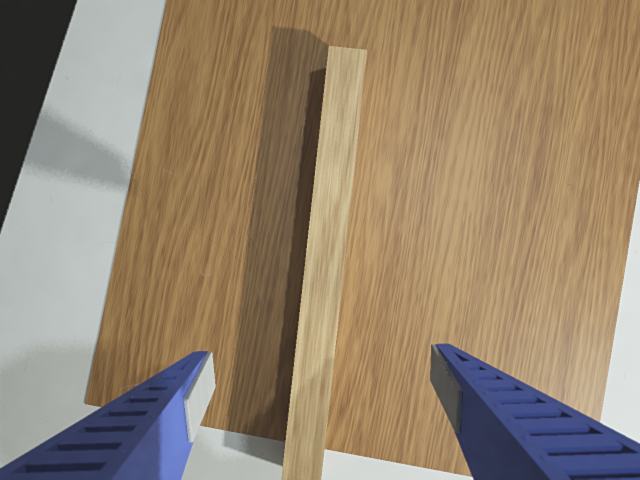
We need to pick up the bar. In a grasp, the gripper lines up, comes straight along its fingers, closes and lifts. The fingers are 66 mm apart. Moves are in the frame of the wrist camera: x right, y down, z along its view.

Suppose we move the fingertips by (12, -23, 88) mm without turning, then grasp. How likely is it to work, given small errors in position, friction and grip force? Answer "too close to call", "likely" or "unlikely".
likely

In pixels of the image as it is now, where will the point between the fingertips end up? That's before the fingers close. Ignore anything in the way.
(344, 270)

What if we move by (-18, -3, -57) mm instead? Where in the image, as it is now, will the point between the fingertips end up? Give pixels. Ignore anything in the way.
(218, 449)

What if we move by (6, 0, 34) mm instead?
(338, 339)
